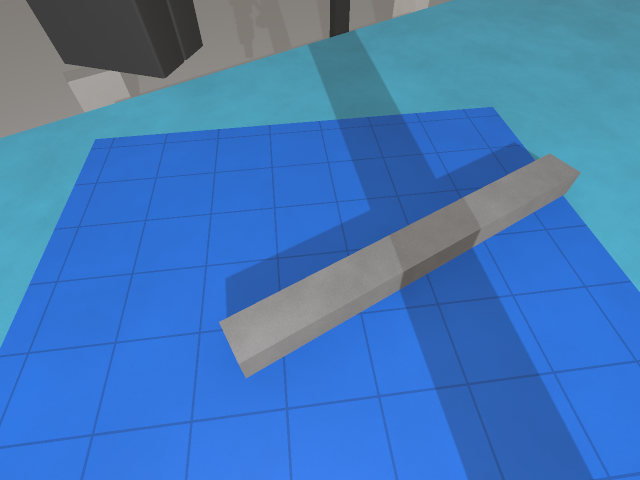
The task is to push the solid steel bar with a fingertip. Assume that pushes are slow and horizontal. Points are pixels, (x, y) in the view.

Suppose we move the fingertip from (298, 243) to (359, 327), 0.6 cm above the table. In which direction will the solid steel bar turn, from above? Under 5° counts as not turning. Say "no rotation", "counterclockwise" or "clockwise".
counterclockwise
